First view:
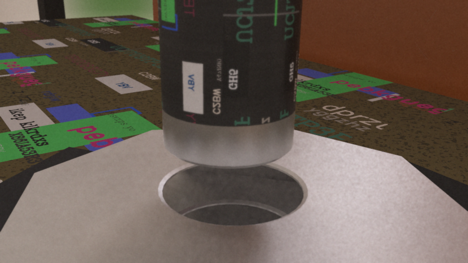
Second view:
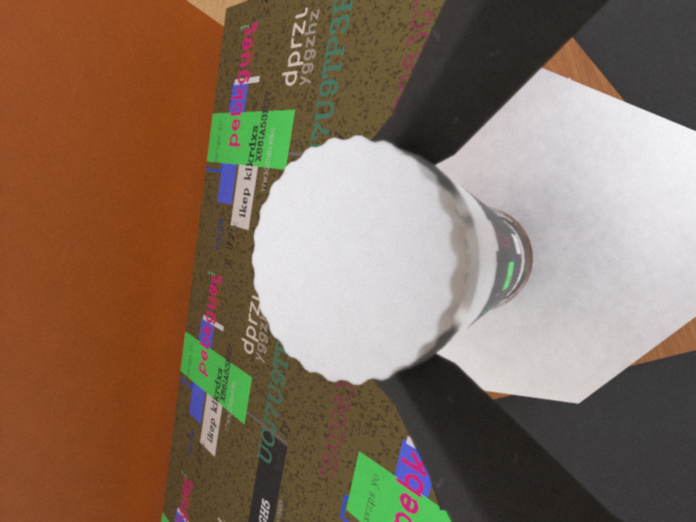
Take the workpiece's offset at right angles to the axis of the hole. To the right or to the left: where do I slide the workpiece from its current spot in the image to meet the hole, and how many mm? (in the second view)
To the left, 3.5 mm
